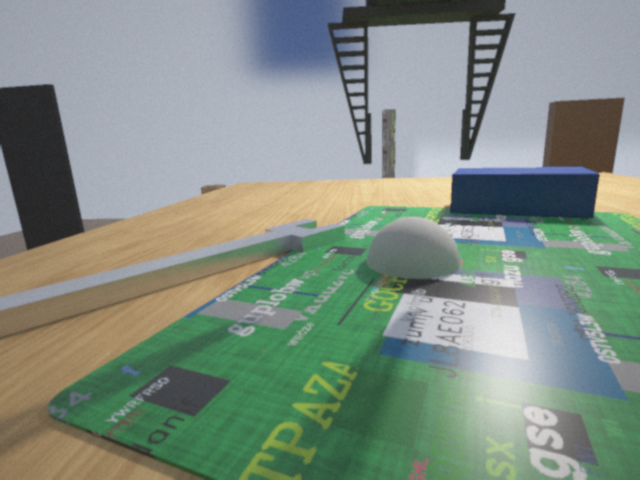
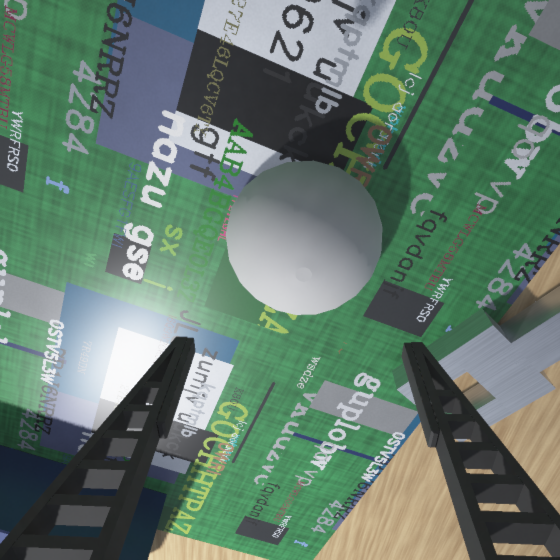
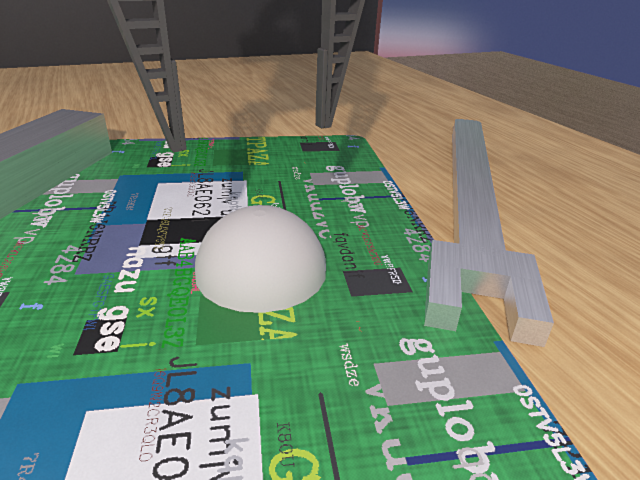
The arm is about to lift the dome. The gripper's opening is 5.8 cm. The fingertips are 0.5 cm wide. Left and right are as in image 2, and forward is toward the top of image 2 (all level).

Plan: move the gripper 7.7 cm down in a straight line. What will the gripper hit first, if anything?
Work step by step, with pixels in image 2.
Path of the gripper's tip: [297, 346] to [299, 235]
Height above the table: 6.8 cm to -0.9 cm
After 5.5 cm, a finger hits the dome at [376, 260].
Answer: The dome
